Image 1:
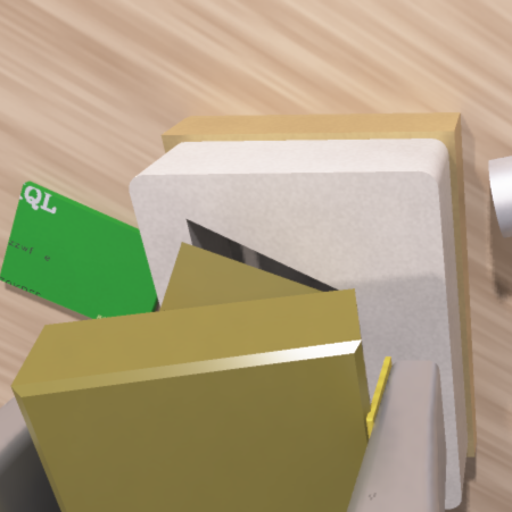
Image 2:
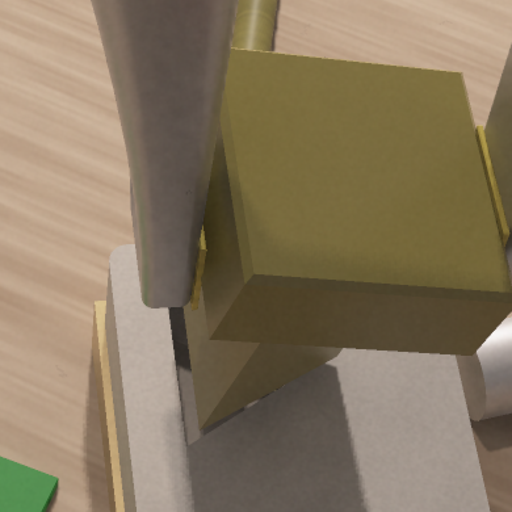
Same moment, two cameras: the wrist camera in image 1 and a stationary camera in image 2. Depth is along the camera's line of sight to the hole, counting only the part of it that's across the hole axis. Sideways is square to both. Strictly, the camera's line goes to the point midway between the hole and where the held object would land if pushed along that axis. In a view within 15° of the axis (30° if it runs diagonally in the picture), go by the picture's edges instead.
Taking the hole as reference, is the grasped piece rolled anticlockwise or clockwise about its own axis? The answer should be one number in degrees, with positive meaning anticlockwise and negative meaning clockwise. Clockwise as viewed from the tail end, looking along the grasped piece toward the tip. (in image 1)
0
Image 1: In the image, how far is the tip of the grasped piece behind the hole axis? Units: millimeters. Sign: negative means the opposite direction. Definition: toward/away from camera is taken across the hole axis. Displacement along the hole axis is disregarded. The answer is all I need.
0
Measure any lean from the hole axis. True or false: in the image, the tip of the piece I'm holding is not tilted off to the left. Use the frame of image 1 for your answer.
False
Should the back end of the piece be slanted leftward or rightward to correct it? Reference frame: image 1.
It should be slanted leftward.
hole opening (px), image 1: [249, 292]
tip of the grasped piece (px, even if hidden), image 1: [249, 306]
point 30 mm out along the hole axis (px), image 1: [188, 383]
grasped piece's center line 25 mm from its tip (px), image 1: [239, 382]
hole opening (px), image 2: [228, 359]
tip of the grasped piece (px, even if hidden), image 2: [236, 354]
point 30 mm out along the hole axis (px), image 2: [247, 255]
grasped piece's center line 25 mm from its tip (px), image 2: [293, 269]
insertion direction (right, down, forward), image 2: [-0.02, 0.56, 0.83]
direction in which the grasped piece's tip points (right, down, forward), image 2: [-0.26, 0.55, 0.80]
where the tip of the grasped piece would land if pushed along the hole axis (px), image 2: [233, 365]
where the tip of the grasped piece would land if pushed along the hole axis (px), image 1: [254, 297]
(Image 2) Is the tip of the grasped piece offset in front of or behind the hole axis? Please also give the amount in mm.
in front, 1 mm
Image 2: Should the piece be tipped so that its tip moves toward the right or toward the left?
Its tip should move toward the right.
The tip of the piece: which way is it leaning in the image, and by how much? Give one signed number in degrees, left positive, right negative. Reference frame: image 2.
13°
